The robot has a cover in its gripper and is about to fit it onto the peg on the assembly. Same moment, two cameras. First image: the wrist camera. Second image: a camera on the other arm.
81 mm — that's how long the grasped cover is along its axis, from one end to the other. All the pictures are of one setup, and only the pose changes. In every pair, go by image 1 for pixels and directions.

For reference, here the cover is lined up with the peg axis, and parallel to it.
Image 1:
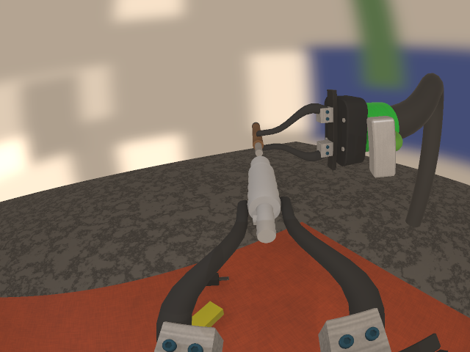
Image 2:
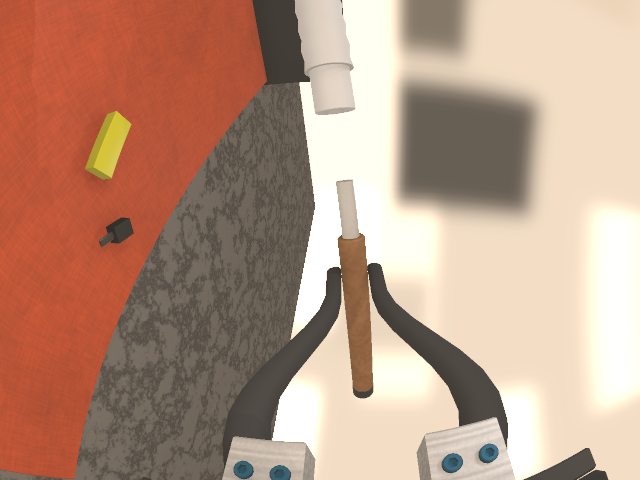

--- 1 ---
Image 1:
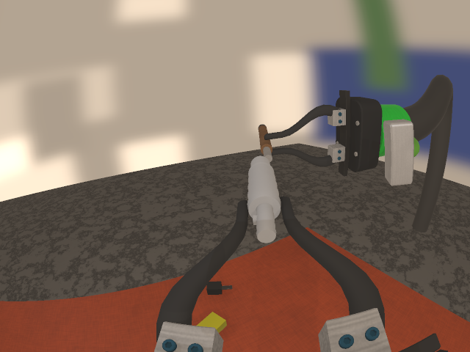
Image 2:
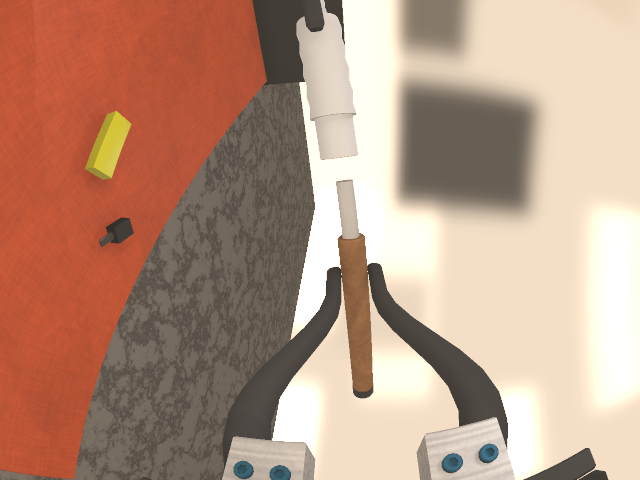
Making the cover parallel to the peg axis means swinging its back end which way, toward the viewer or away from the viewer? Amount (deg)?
1° toward
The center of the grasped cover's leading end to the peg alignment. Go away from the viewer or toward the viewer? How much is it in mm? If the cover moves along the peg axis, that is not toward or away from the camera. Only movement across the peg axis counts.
0.7 mm toward
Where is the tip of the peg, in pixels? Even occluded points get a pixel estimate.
[268, 158]
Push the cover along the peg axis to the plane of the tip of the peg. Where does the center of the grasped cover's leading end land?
[260, 160]
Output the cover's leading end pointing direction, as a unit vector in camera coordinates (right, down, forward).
[0.09, -0.43, 0.90]
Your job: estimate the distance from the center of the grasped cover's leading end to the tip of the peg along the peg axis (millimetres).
9.1
